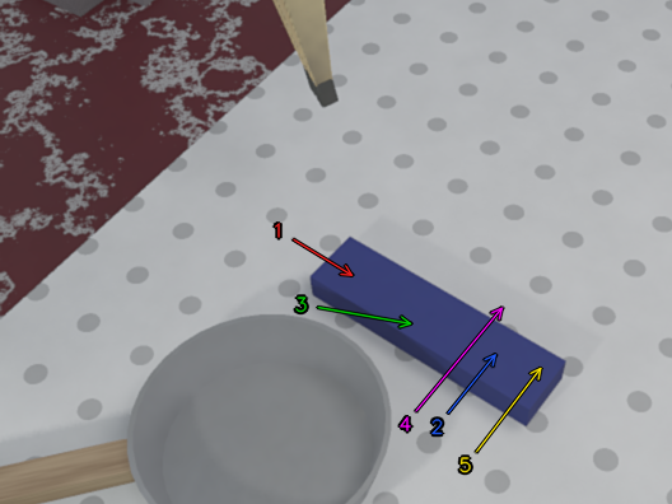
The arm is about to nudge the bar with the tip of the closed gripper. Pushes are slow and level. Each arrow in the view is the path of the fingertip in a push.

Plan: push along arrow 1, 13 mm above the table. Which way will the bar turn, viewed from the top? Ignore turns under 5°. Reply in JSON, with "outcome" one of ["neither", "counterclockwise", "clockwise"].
{"outcome": "neither"}
